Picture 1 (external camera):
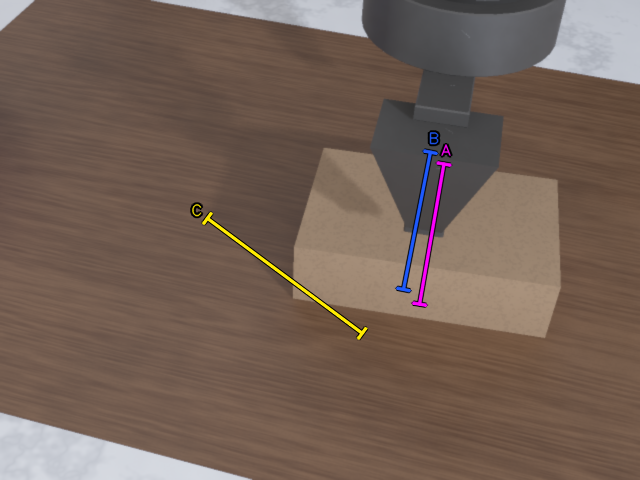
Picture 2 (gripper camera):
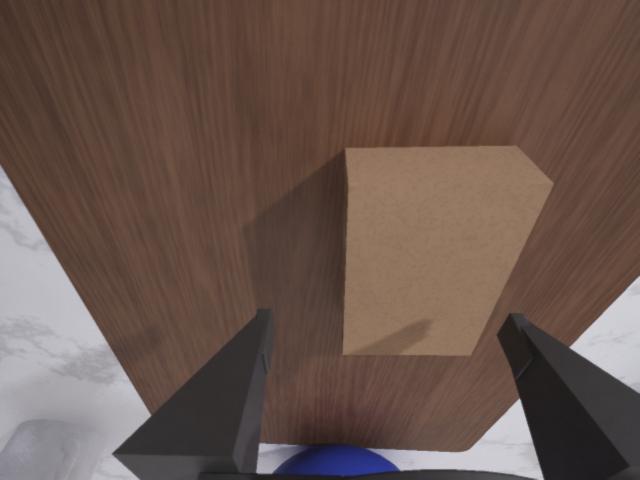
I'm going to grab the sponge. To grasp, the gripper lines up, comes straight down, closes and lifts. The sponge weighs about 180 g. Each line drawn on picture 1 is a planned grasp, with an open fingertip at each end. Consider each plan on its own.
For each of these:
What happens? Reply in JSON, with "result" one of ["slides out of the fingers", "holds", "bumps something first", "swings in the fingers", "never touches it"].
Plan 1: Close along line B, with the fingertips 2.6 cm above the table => {"result": "holds"}
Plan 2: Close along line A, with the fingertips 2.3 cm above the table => {"result": "holds"}
